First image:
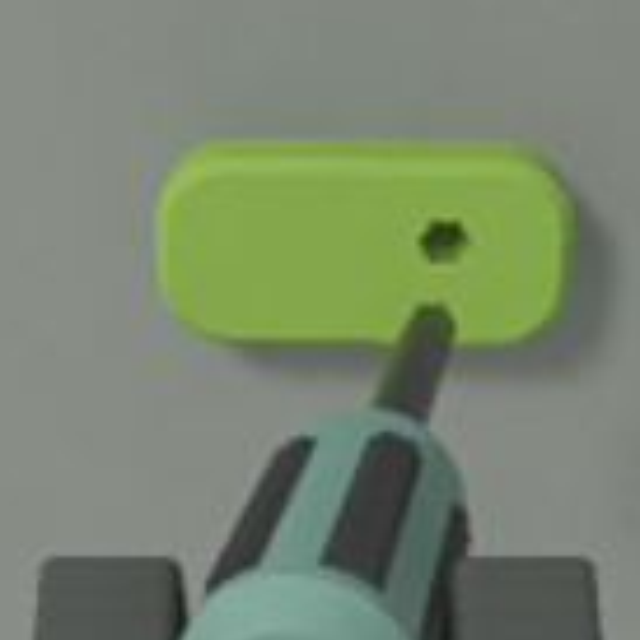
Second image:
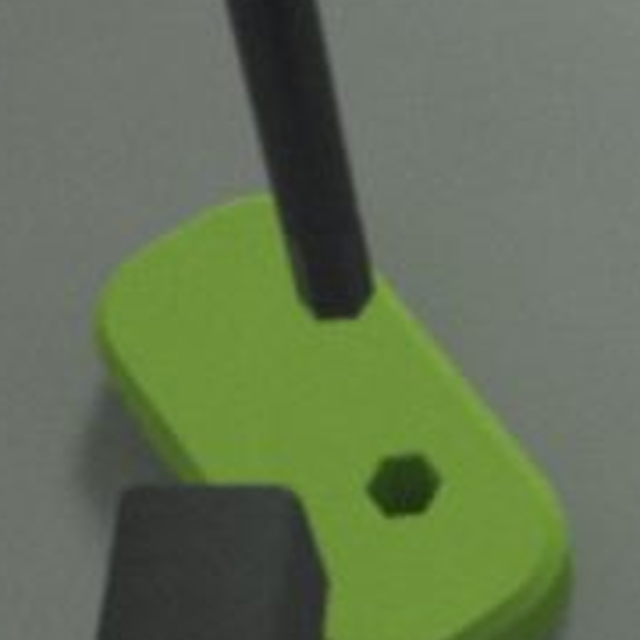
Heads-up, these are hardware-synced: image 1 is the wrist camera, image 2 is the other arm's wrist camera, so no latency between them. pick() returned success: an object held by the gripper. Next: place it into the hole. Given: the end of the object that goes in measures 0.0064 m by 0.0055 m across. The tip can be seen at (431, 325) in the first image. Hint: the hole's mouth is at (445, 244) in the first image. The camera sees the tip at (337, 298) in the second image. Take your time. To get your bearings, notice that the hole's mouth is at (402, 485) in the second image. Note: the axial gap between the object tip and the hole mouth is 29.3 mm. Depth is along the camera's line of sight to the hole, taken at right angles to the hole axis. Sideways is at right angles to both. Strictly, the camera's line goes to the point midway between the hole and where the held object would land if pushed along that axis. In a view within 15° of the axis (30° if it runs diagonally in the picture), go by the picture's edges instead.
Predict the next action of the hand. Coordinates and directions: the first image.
Tilt the object's back end 6° right and 7° away from the camera, pivoting on its tip. Shift the object 2 mm right and 1 mm away from the camera. Then push it straight in.
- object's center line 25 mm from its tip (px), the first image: (407, 390)
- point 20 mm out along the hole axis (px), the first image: (449, 301)
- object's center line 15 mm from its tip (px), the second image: (308, 168)
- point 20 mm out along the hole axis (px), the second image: (365, 379)
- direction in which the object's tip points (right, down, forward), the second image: [0.00, 0.60, 0.80]
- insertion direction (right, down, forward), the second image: [0.02, 0.46, 0.89]
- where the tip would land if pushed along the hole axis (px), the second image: (396, 463)
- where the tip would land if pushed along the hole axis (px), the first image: (428, 238)

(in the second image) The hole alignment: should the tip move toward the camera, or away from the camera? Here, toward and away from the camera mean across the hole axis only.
toward

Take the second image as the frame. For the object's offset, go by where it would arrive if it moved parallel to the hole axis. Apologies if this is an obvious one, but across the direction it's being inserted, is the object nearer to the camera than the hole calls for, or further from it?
further
